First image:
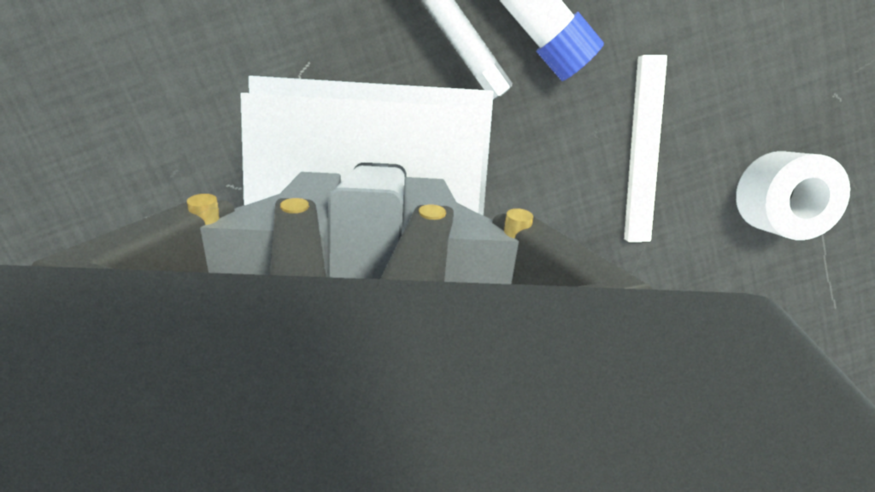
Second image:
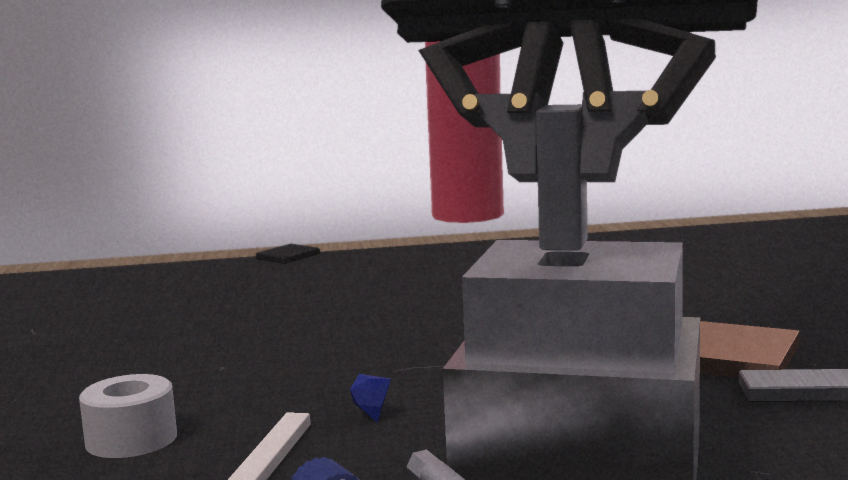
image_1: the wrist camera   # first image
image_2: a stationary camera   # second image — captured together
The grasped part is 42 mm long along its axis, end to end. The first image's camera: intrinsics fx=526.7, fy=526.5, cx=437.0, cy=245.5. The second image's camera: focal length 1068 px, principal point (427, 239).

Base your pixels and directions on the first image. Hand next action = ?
It's lined up and straight, so push it straight in.
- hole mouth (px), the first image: (379, 199)
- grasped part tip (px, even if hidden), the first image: (377, 202)
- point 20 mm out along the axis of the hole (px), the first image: (374, 213)
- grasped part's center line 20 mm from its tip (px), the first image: (372, 217)
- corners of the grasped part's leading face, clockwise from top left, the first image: (354, 167), (402, 169), (400, 236), (353, 234)
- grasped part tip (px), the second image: (563, 244)
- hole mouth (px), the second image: (563, 258)
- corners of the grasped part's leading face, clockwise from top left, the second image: (548, 237), (586, 238), (579, 250), (539, 250)
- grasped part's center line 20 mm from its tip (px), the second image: (562, 179)
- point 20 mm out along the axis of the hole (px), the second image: (562, 194)
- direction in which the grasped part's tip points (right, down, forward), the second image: [0.05, 0.98, 0.22]
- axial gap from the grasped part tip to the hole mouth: 4.6 mm
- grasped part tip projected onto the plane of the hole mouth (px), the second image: (564, 258)
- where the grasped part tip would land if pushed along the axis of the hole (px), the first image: (378, 199)
